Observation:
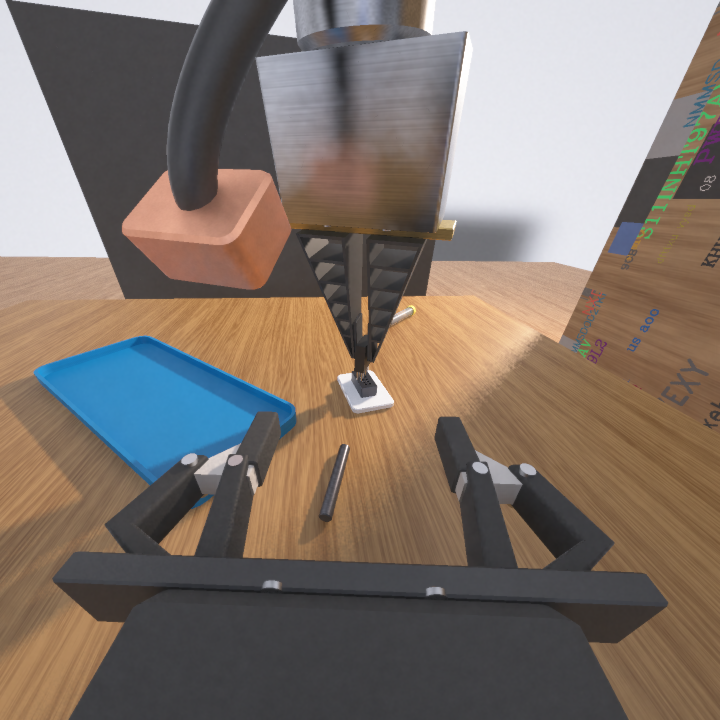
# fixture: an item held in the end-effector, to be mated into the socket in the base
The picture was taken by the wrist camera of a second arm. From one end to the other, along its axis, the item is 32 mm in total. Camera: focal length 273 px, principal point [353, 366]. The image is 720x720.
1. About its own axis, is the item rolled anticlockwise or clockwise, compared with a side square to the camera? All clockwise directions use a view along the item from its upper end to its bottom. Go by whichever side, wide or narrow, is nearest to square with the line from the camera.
Clockwise
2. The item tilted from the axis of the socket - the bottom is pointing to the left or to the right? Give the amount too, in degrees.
1° left
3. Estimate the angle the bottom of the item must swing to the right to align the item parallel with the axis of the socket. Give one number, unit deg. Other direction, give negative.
1
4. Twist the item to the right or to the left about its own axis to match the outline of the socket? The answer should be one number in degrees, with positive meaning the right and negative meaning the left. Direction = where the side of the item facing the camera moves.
38
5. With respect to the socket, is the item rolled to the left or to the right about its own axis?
Left
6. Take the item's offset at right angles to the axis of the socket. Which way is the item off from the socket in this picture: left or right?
left
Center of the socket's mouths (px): [364, 378]
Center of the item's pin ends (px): [362, 374]
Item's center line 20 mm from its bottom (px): [364, 353]
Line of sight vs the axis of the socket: 57°
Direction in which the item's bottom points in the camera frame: [-0.05, 0.85, 0.52]
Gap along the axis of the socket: 3.3 mm
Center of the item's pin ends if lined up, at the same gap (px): [364, 374]
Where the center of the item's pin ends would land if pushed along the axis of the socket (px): [362, 377]
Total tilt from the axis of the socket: 1°
